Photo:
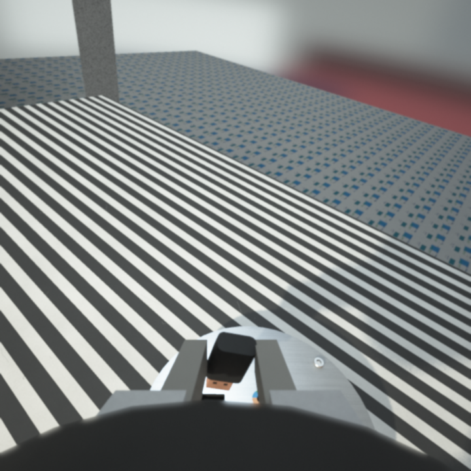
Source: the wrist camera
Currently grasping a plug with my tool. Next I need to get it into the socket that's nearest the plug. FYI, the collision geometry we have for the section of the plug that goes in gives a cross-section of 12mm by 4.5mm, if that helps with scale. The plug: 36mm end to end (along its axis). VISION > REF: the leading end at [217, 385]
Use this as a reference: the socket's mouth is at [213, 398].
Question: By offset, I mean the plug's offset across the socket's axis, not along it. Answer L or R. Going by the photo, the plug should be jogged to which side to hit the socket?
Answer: L

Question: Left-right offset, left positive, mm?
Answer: -0.9 mm

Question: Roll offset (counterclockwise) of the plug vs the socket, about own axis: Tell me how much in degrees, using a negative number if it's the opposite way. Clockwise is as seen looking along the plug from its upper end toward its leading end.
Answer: -3

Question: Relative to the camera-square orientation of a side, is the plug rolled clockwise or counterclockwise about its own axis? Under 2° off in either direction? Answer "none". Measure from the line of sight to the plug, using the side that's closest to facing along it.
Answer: counterclockwise

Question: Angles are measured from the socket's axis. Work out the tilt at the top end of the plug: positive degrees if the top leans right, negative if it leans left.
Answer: +8°

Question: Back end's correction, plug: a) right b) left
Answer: b

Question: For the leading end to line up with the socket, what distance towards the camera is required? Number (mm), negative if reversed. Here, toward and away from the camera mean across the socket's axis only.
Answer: -0.5

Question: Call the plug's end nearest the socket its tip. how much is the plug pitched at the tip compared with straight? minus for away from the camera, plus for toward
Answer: +2°

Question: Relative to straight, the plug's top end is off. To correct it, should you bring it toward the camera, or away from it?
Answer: toward
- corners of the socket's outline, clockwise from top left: [201, 393], [224, 393], [225, 403], [201, 403]
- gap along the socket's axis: 15.5 mm
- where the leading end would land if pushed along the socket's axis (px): [214, 399]
